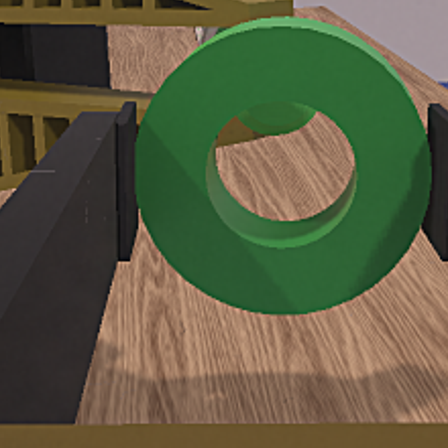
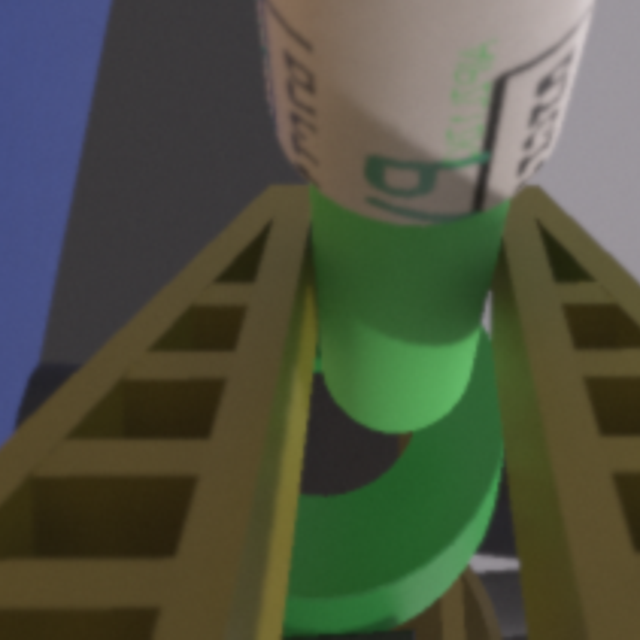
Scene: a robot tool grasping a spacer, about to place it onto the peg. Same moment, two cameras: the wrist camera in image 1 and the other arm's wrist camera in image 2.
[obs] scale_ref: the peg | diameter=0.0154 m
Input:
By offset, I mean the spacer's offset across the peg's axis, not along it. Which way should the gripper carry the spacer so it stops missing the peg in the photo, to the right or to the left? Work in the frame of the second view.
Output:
It should carry it to the right.
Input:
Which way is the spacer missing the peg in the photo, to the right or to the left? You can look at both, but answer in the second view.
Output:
It's missing it to the left.
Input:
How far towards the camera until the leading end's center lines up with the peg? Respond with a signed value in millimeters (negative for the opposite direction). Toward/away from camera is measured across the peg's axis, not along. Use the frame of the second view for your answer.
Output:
0
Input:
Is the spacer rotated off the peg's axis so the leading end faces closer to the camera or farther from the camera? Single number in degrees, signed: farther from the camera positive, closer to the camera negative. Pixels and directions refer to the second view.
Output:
9
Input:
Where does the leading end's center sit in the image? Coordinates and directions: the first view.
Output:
[285, 154]
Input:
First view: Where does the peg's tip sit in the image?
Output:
[277, 90]
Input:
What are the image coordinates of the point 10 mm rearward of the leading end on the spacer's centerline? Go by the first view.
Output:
[282, 170]
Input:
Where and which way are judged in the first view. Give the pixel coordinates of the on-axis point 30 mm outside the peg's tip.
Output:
[301, 127]
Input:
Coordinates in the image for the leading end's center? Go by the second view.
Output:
[326, 401]
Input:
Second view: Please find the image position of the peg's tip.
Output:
[396, 359]
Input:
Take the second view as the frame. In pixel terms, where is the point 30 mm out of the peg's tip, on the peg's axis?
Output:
[390, 440]
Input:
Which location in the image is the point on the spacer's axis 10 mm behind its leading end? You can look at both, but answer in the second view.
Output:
[328, 440]
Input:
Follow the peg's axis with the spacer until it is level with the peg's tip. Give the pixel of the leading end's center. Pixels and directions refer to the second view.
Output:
[324, 362]
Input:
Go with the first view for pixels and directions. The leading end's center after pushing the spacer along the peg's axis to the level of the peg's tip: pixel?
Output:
[276, 136]
